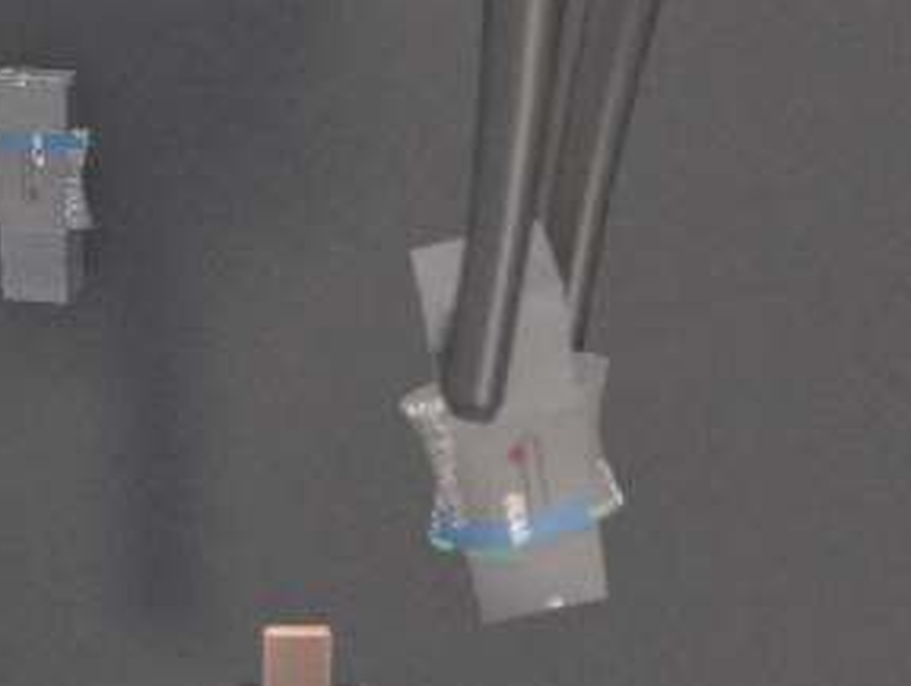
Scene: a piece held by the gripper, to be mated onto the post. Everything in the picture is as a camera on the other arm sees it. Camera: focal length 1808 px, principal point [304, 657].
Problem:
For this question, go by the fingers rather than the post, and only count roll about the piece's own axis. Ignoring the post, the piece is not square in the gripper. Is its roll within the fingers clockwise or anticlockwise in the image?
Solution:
Anticlockwise
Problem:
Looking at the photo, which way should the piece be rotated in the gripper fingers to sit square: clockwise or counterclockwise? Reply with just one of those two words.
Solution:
clockwise
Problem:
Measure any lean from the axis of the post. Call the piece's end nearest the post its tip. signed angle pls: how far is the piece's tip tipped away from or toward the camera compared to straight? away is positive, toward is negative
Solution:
+15°
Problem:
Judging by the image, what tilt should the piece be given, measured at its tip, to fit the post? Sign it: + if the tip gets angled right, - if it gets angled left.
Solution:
-11°
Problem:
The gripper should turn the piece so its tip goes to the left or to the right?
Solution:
So the tip goes to the left.
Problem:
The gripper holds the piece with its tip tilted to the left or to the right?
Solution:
The tip is tilted to the right.
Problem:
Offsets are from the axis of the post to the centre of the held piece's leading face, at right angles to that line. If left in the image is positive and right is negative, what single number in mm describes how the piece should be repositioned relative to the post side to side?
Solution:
+25.3 mm
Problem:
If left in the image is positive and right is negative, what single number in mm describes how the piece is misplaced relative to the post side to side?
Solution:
-25.3 mm
